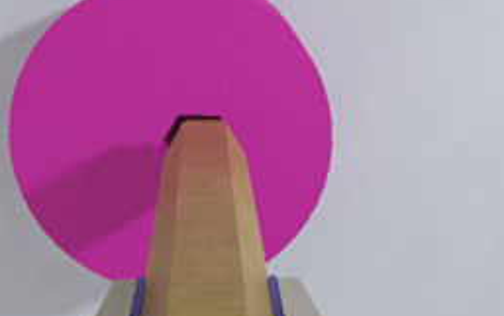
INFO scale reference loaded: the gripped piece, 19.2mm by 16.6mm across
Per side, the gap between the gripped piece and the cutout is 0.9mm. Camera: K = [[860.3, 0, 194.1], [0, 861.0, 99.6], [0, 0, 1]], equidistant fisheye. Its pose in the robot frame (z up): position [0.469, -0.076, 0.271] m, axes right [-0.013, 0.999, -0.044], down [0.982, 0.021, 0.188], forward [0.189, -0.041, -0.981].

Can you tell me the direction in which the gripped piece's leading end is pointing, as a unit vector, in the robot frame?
[-0.01, -0.04, -1.00]
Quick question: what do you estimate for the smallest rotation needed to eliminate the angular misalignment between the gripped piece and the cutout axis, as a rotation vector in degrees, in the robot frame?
[2, -1, 0]
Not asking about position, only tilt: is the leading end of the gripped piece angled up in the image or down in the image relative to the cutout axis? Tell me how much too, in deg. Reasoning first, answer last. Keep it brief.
Leading end at [204, 155]
50 mm back along its center line: [205, 226]
If it were straight, that would be at [195, 223]
The difference has a component of 2.9 px down in the image
At about 5.19 px/mm, that's 2.9 / 5.19 = 0.6 mm
Its rear end leans asin(0.6 / 50) = 1° that way, so its leading end points up in the image
Answer: Up, 1°
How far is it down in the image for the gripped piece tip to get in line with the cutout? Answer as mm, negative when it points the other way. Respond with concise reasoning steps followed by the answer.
Leading end at [204, 155], cutout at [198, 150]
Gap along the axis ≈ 16.1 mm
Pushed straight in, it lands at [206, 139]
Its miss has a component of 11.3 px up in the image
Scale that way ≈ 3.79 px/mm
Offset = 11.3 / 3.79 = 3.0 mm
Answer: 3.0
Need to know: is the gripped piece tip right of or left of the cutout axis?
Right
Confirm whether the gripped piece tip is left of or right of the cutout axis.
Right
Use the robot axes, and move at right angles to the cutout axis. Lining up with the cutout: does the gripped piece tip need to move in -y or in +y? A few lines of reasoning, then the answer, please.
Move right ≈ -2.1 mm, along [-0.01, 1.00, 0.00]
Move down in the image ≈ 3.0 mm, along [1.00, 0.01, 0.00]
y: -2.1 × 1.0 + 3.0 × 0.01 = -2.1 mm
Answer: -y
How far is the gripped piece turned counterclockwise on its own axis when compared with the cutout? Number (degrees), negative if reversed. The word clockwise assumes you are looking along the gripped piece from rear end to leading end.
2
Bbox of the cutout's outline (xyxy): [159, 114, 237, 185]
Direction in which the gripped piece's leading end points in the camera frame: [0.01, -0.20, 0.98]
